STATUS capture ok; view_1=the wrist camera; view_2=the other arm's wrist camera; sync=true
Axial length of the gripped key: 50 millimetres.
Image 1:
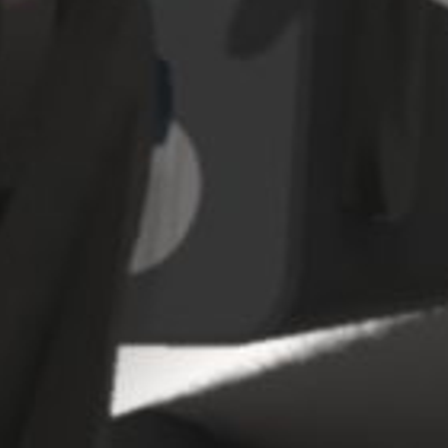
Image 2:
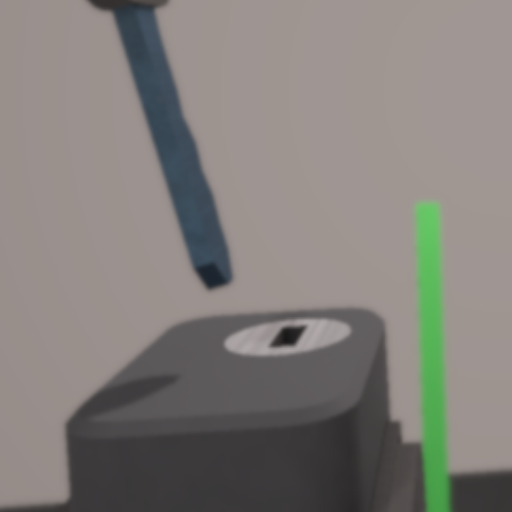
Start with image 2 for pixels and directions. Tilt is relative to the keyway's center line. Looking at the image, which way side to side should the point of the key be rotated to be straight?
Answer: Left
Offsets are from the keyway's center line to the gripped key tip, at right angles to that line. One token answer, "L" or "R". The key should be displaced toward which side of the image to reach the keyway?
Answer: R
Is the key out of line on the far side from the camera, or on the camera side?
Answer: On the camera side, 4 mm.
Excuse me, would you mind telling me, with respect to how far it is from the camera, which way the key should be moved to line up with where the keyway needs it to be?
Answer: Farther from the camera
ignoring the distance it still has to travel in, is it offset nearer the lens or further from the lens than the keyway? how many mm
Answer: nearer the lens, 4 mm
